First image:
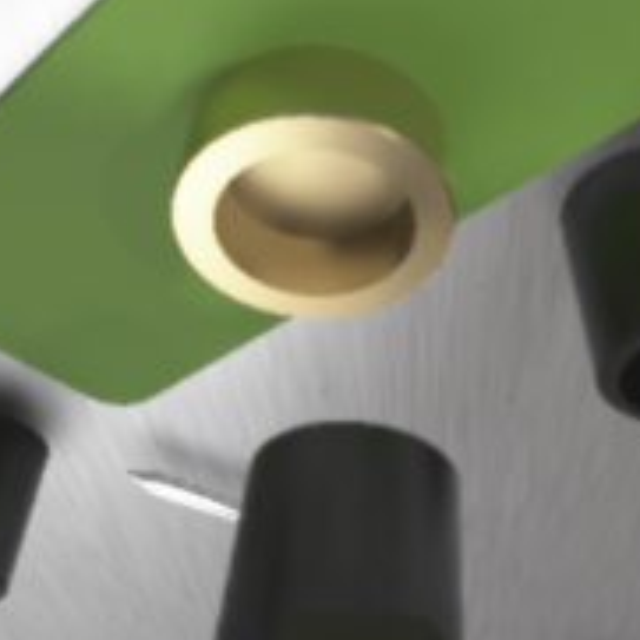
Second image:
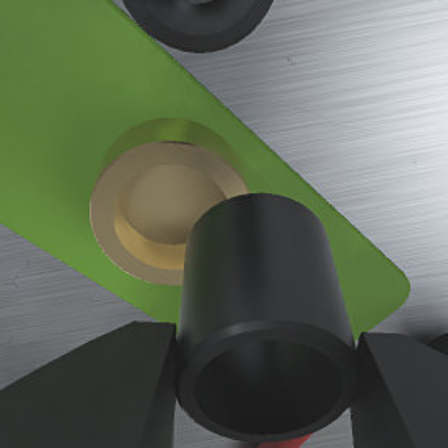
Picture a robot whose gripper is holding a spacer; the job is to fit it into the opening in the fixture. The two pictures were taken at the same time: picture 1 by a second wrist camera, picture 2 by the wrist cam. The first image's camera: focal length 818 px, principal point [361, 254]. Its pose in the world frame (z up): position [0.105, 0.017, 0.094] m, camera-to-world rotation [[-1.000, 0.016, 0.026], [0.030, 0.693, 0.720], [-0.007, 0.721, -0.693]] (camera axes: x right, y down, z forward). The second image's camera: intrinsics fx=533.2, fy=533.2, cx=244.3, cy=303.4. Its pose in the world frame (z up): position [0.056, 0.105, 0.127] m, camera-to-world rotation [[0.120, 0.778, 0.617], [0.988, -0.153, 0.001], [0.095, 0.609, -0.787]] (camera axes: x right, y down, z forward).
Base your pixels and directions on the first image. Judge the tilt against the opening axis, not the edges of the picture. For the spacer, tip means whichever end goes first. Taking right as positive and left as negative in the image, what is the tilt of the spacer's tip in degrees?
4.0°

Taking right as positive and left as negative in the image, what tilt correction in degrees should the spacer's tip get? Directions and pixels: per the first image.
-4.0°
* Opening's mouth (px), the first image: [314, 229]
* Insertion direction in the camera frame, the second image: [-0.10, -0.61, 0.79]

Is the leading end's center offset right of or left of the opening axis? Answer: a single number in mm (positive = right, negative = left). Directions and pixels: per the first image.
6.3

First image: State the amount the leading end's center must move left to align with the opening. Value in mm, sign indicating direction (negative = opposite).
6.3
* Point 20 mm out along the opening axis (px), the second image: [171, 269]
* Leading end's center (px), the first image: [354, 485]
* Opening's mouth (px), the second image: [172, 220]
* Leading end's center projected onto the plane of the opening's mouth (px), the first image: [356, 312]
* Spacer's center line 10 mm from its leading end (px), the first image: [347, 562]
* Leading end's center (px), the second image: [257, 256]

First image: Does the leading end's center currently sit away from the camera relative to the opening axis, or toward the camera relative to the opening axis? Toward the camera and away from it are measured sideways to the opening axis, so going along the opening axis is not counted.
Away
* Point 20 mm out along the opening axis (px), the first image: [306, 352]
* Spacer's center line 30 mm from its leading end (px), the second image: [267, 384]

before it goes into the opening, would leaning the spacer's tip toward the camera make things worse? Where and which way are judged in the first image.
no

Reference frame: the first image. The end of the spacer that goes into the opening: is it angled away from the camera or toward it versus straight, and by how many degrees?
Away from the camera, 3.9°
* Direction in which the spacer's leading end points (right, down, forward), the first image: [0.07, -0.67, 0.74]
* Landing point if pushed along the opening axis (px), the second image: [243, 189]
